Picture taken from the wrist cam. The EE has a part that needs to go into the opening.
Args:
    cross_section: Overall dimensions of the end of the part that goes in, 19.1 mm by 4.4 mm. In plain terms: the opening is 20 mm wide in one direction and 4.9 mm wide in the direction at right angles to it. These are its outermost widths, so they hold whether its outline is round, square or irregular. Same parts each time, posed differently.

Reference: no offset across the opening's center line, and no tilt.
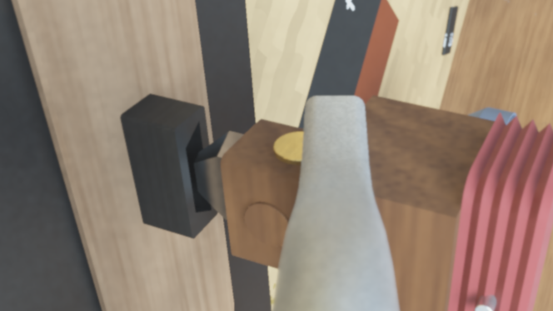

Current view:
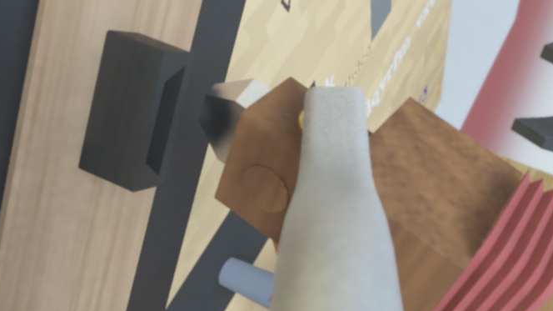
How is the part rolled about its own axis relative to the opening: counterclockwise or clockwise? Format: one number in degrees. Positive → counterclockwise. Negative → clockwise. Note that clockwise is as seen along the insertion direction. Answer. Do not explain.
25
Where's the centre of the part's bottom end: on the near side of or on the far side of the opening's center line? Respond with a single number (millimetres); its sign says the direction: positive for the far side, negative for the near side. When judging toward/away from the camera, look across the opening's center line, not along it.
4
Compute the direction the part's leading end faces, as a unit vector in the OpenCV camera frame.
[-0.81, -0.57, 0.12]

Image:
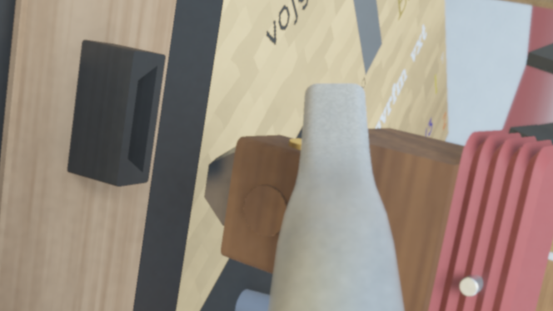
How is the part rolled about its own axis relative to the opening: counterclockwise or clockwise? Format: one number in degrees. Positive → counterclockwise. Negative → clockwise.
1
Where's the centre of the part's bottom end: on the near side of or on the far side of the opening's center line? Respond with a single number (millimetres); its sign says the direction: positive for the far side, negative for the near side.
9
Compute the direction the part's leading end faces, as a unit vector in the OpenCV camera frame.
[-0.87, -0.25, 0.42]
